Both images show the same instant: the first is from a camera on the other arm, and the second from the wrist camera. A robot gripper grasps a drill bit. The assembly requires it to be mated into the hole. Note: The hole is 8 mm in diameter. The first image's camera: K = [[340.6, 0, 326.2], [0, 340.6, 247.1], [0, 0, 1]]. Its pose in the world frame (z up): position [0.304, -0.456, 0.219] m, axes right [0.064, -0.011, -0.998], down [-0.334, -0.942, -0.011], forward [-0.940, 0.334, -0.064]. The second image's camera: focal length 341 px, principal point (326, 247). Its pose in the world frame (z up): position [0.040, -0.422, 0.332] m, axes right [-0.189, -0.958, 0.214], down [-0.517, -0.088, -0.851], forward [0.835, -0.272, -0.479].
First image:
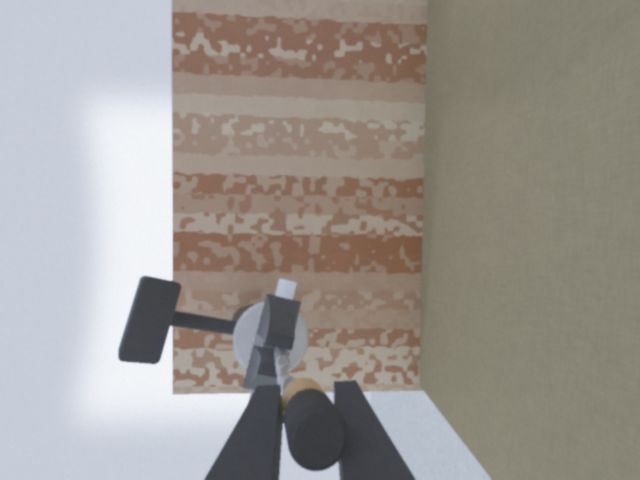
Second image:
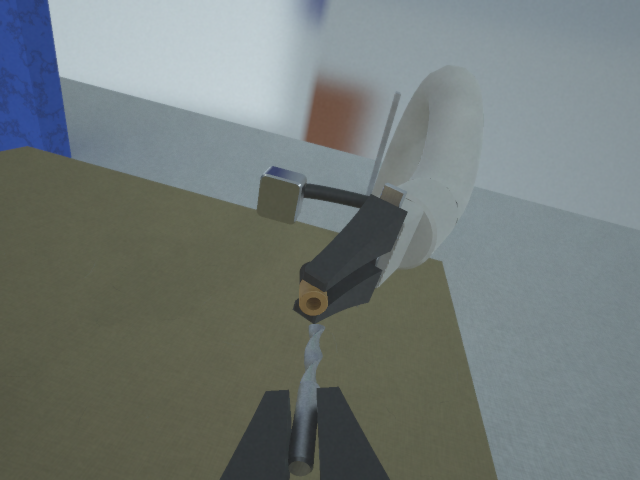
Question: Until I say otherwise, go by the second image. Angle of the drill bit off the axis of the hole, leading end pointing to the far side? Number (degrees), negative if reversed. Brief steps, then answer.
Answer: If it were straight, the drill bit would be seen about 37° from end-on
It's seen about 36° from end-on
Its rear end leans 37 - 36 = 1° to the near side, so its leading end points to the far side
Answer: 1

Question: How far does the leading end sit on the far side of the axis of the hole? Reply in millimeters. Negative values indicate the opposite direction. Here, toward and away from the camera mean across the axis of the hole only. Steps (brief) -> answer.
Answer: The second image: leading end at (317, 327), hole at (313, 303)
The first image: leading end at (287, 386), hole at (302, 400)
Let g be the gap along the axis, d the offset away from the second image's camera, and s the offset to the right in the second image
s ≈ 1.1 mm
In the second image it looks 10.5 mm out along the axis: 0.54 g + 0.84 d = 10.5
In the first image it looks 7.8 mm out along the axis: 0.26 g - 0.61 d - 0.75 s = 7.8
Solving: g = 24.9 mm, d = -3.5 mm
Answer: -3.5
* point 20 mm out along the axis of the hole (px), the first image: (297, 388)
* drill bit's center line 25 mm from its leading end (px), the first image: (283, 369)
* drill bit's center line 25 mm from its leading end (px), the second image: (312, 365)
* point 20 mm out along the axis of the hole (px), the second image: (314, 327)
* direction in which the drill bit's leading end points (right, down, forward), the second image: [0.05, -0.38, 0.93]
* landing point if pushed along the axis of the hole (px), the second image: (315, 297)
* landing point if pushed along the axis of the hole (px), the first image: (291, 401)
